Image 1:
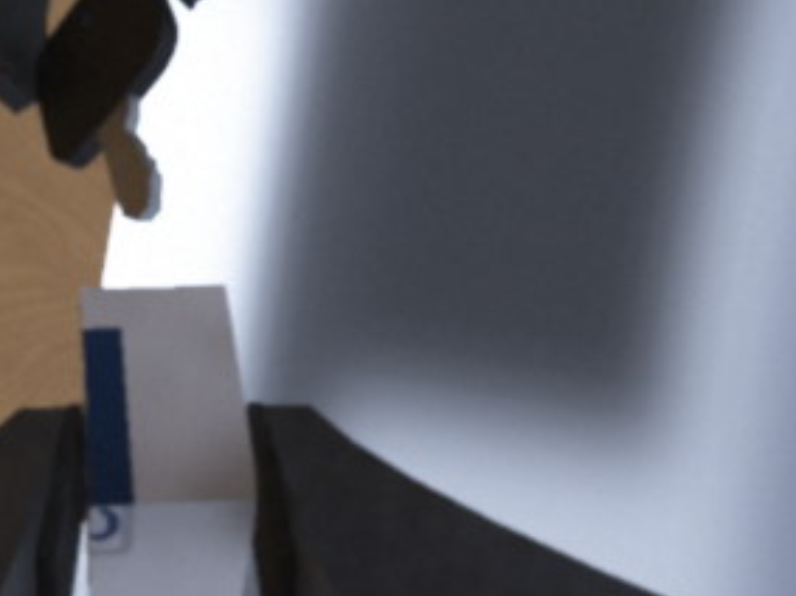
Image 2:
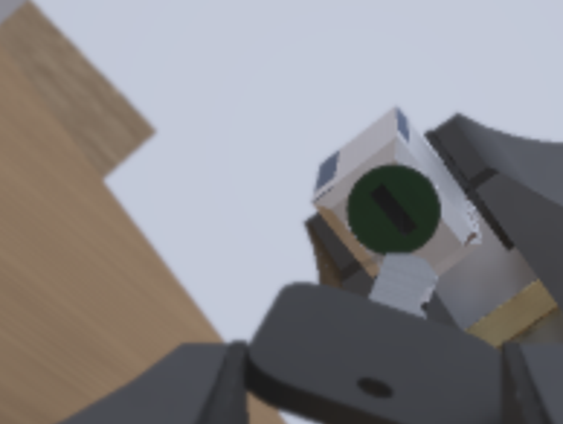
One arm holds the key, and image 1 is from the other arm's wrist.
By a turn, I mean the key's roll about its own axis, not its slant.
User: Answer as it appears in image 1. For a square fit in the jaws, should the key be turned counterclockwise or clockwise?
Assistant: Clockwise

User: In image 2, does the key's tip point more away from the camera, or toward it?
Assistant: Away
